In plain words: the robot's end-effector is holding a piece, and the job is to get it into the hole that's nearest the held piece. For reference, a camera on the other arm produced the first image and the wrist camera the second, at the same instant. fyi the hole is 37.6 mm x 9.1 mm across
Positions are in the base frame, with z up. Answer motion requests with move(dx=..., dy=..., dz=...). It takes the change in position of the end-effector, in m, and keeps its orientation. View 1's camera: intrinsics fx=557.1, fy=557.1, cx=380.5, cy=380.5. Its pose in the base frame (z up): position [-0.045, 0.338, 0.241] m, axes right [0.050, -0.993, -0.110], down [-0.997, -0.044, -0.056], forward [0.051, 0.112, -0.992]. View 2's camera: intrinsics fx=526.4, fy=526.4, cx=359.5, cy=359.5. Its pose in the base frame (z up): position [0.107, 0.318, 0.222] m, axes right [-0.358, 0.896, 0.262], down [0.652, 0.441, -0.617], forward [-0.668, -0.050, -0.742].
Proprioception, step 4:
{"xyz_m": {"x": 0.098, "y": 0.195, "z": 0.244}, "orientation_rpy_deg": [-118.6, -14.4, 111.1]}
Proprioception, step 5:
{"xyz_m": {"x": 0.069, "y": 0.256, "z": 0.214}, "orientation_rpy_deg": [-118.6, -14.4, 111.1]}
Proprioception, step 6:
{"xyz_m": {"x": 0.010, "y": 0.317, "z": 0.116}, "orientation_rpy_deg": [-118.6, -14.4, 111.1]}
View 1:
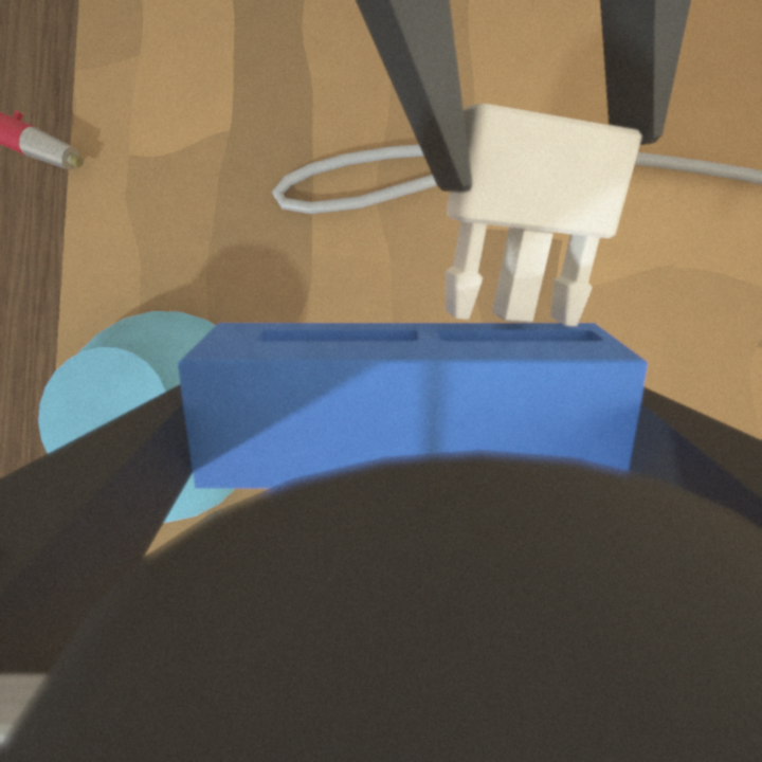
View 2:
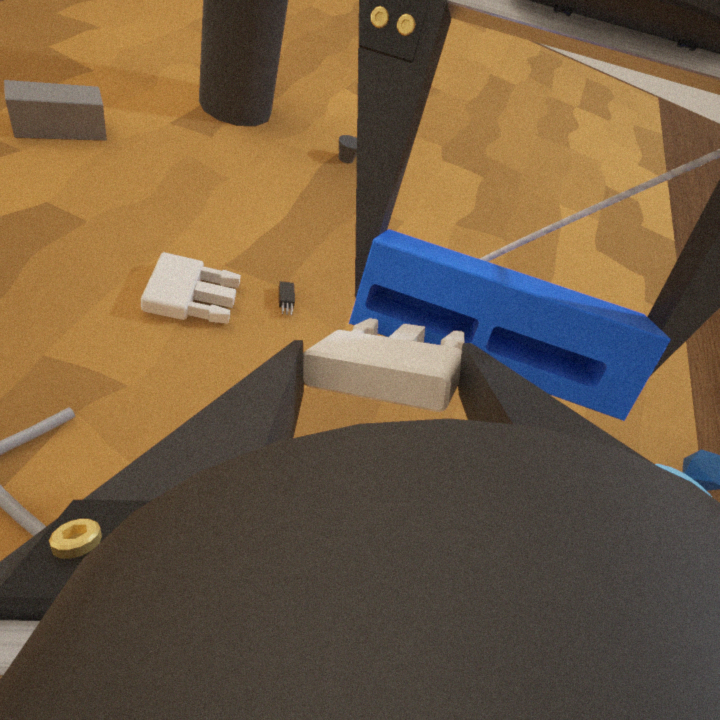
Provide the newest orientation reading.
[-118.6, -14.4, 111.1]
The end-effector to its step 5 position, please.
move(dx=0.059, dy=-0.061, dz=0.098)
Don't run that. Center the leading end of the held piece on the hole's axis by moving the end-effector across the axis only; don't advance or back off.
move(dx=-0.003, dy=-0.001, dz=0.007)
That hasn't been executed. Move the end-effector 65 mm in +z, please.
move(dx=0.000, dy=0.000, dz=0.065)
